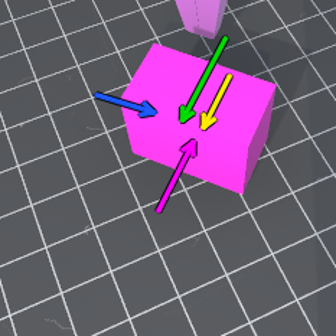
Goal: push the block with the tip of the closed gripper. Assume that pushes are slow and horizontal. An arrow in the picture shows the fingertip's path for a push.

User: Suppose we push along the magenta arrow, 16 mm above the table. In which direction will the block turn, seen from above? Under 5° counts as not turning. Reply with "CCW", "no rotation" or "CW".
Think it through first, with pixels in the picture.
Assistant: The push goes from [158, 210] to [193, 142].
In the picture, it goes mostly up.
The center of mass is at [199, 121]. Projected to the push's height, it's at [199, 126].
The push's line passes through the center of mass.
Pushing up, through the center of mass, slides it with almost no turn.
Answer: no rotation
